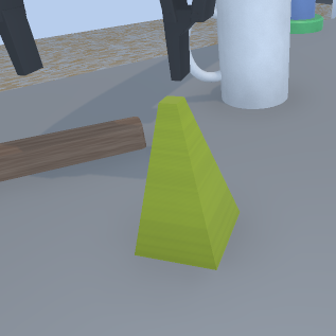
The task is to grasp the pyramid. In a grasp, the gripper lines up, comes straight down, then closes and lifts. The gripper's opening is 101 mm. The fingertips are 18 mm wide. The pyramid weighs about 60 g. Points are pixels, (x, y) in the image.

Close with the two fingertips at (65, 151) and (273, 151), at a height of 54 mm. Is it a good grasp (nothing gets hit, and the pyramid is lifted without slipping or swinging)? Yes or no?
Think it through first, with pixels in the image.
Way in: clear.
The fingers overlap it by 25 mm from their tips.
Width at the pads: 21 mm
Once gripped, the pads press on it about 15° from head-on.
Weight: about 60 g
Center of mass: (185, 198), 2 mm horizontally from the middle of where it's gripped
The pads can hold that.
Answer: Yes
